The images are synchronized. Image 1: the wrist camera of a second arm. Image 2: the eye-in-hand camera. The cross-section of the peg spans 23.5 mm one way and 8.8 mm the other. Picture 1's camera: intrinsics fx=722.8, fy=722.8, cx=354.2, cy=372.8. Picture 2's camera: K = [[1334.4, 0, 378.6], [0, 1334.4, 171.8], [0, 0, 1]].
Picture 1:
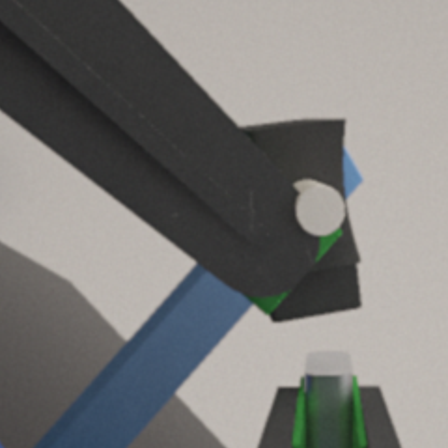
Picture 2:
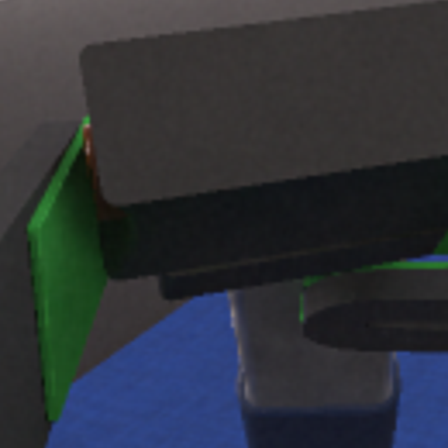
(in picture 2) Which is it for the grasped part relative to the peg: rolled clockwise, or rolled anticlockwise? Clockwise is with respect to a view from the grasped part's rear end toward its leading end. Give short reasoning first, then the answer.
Across its leading end, its midline runs from (148, 232) to (419, 188)
Matched to the peg, that would run from (146, 205) to (423, 214)
So it's rolled about 12° anticlockwise
=> anticlockwise
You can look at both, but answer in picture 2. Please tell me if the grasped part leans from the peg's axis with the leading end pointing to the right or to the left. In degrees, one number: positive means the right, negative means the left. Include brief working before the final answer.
Leading end at (287, 209)
30 mm back along its center line: (325, 99)
If it were straight, that would be at (277, 65)
The difference has a component of 46.9 px to the right
At about 10.98 px/mm, that's 46.9 / 10.98 = 4.3 mm
Its rear end leans asin(4.3 / 30) = 8° that way, so its leading end points to the left
=> -8
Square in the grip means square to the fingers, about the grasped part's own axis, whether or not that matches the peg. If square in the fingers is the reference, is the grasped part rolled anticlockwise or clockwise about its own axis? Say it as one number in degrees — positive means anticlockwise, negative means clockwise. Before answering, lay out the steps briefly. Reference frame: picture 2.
Across its leading end, its midline runs from (148, 232) to (419, 188)
Square in the fingers, that would run from (146, 206) to (423, 213)
So it's rolled about 11° anticlockwise
=> +11
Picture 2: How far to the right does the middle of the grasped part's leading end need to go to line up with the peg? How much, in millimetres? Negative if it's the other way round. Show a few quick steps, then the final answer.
Leading end at (287, 209), peg at (313, 218)
Gap along the axis ≈ 12.4 mm
Pushed straight on, it lands at (290, 255)
Its miss has a component of 24.6 px to the left
Scale that way ≈ 8.31 px/mm
Offset = 24.6 / 8.31 = 3.0 mm
=> +3.0
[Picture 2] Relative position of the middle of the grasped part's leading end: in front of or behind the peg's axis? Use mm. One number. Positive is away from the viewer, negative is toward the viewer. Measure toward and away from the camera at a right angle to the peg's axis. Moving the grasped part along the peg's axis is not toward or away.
-4.8
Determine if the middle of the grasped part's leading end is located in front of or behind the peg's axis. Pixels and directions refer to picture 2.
in front
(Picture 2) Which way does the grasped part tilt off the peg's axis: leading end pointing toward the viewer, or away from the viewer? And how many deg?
7° away
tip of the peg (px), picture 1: (328, 362)
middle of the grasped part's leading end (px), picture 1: (302, 296)
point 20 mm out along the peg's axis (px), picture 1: (327, 257)
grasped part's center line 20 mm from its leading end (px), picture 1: (288, 191)
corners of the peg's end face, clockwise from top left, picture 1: (307, 351), (349, 350), (353, 374), (303, 375)
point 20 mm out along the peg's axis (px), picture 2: (310, 137)
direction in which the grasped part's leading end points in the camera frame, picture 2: [-0.18, 0.36, 0.92]
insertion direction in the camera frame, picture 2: [-0.03, 0.47, 0.88]
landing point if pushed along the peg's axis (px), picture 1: (303, 359)
